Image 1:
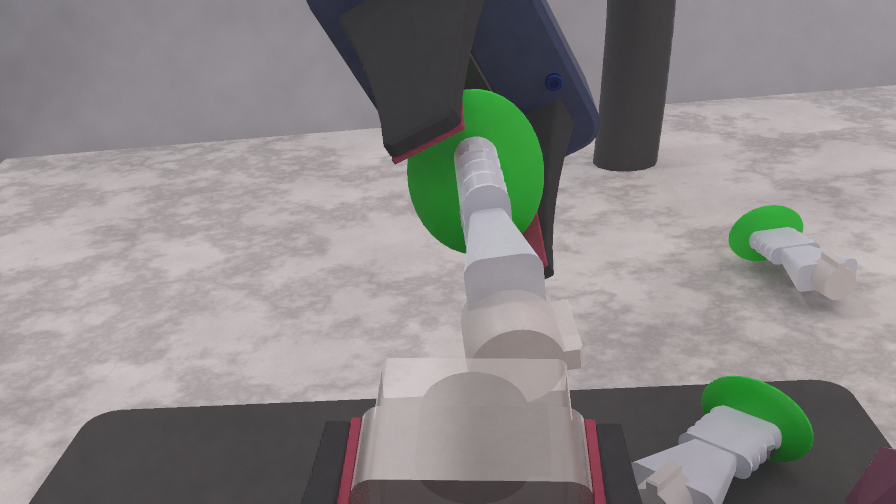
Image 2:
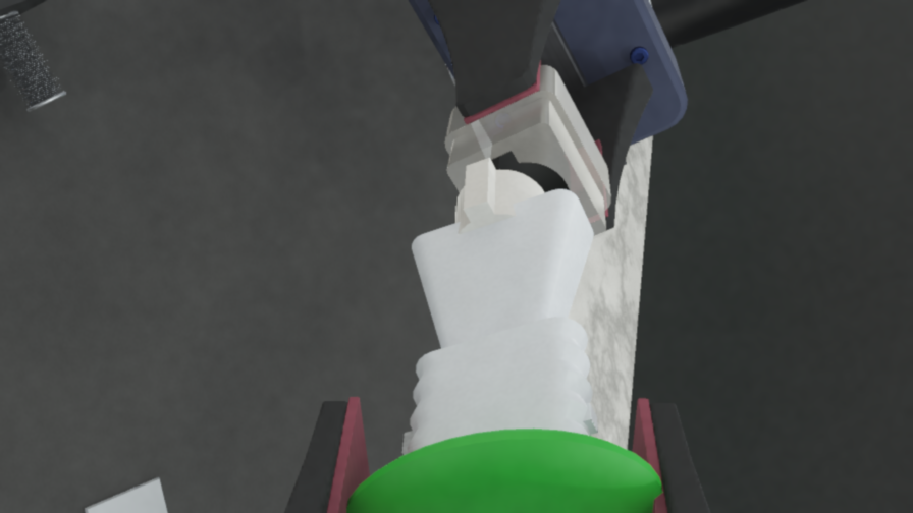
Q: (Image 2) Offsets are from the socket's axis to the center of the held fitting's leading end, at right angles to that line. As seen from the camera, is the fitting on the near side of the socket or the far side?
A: near
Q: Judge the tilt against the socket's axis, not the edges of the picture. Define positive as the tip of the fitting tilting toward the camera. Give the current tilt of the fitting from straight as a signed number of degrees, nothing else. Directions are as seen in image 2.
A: 6.2
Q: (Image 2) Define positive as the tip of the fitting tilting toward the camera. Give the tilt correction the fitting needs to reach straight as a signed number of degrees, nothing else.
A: -6.2
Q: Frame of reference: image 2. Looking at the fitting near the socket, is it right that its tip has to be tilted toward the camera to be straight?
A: No
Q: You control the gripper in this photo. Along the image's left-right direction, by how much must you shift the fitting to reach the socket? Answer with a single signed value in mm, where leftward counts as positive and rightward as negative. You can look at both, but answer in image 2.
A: -4.6 mm
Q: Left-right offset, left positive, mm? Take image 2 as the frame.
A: 4.6 mm
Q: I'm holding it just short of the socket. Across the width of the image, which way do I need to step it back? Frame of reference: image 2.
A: To the right.
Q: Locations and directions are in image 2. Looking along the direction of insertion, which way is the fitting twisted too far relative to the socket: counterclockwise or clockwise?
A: clockwise
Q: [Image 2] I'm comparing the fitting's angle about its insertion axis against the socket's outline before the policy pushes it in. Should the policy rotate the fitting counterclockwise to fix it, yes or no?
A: Yes.
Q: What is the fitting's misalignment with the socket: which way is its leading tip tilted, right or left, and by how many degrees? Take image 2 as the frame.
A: Left, 2.5 degrees
